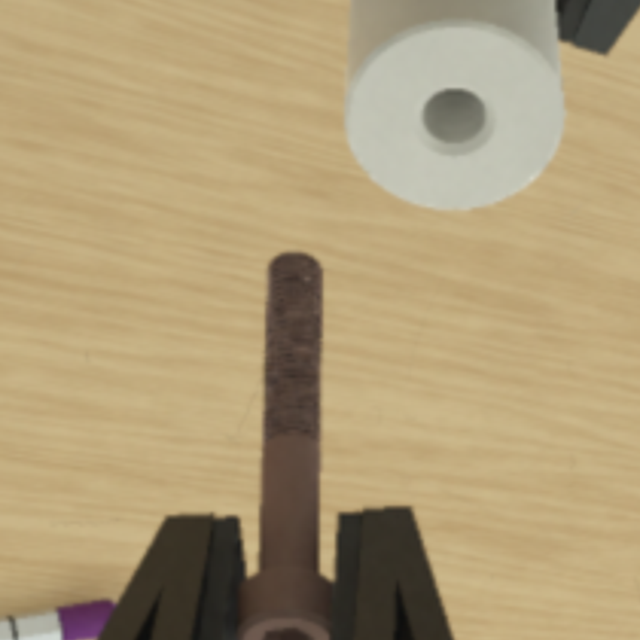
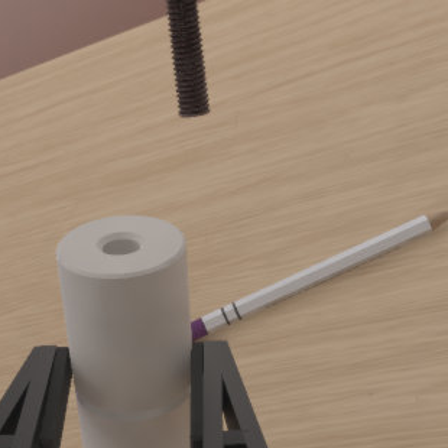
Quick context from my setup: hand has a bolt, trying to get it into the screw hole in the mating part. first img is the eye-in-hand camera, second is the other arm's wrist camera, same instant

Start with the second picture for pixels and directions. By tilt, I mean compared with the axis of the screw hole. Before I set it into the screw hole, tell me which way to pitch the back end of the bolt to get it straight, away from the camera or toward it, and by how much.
Toward the camera by 9°
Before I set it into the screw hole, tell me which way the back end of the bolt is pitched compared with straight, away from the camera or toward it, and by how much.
Away from the camera by 9°
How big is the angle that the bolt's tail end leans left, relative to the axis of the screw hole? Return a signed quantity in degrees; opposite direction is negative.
4
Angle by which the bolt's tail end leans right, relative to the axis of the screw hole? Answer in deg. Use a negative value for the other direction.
-4
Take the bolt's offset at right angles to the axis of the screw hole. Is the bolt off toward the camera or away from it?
away
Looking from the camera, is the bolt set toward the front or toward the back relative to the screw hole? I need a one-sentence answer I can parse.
It is set toward the back.
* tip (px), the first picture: [295, 269]
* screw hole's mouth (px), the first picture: [454, 121]
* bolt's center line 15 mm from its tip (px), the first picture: [291, 435]
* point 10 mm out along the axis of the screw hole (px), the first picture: [455, 198]
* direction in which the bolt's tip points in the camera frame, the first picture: [-0.01, -0.80, 0.60]
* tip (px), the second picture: [194, 113]
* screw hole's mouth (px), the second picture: [120, 243]
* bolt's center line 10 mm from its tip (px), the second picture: [184, 28]
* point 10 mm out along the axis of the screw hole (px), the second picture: [113, 168]
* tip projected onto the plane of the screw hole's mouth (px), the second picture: [199, 216]
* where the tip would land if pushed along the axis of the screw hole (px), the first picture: [303, 159]
